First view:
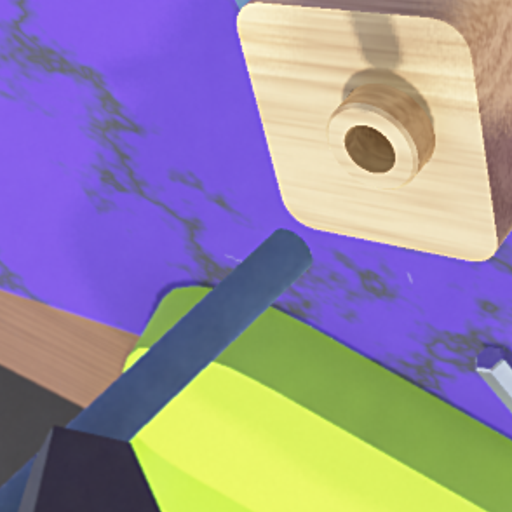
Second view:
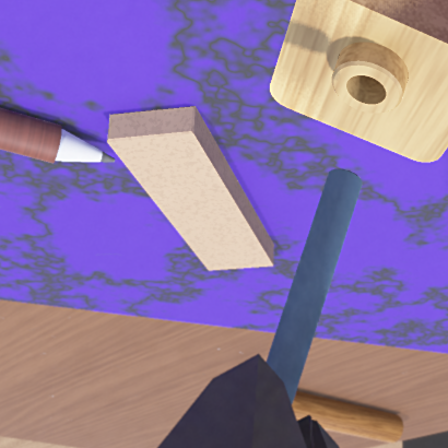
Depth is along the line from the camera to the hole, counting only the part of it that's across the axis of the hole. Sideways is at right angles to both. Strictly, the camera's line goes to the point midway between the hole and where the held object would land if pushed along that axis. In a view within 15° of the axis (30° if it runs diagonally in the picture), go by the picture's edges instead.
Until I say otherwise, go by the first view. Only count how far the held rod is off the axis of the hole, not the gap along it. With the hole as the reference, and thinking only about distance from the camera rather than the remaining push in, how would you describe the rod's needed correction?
Closer to the camera

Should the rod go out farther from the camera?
No

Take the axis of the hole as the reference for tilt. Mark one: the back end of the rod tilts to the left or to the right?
left

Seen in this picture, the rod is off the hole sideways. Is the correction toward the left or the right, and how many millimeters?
Toward the left, 0.7 mm

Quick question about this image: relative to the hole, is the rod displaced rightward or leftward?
It's displaced rightward.

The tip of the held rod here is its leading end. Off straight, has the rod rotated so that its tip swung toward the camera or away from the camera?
Toward the camera

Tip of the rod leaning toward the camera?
Yes

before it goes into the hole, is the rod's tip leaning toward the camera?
yes
